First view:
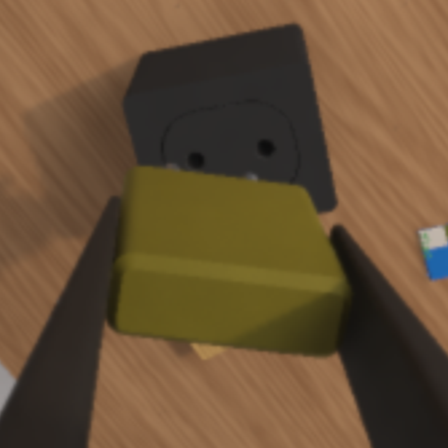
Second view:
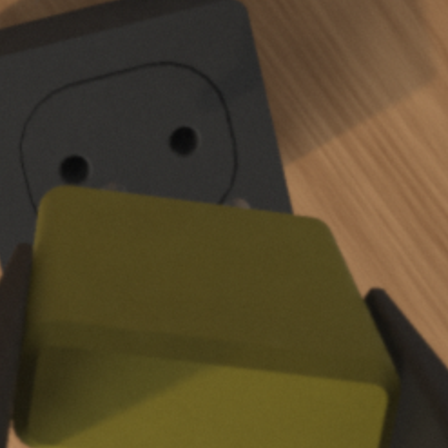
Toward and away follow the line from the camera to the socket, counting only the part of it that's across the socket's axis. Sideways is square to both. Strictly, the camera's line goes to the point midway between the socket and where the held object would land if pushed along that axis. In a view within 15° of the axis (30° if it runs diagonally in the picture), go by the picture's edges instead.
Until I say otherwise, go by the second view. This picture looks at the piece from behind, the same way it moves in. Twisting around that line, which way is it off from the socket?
Clockwise.
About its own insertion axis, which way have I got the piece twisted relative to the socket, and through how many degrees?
Clockwise, through 21 degrees.
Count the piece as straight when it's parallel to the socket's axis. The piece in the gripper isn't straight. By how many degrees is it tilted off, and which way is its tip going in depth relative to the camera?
2°, tip toward the camera
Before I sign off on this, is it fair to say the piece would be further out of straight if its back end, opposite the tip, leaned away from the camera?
Yes
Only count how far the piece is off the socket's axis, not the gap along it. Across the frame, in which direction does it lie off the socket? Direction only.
right
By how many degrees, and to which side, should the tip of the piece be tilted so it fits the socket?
8° to the left
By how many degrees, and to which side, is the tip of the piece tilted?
8° to the right
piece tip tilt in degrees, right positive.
8
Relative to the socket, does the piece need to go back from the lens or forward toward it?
Forward toward the lens, 5 mm.
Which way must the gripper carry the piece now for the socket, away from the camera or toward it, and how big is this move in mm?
Toward the camera, 5 mm.
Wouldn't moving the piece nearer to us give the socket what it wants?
Yes
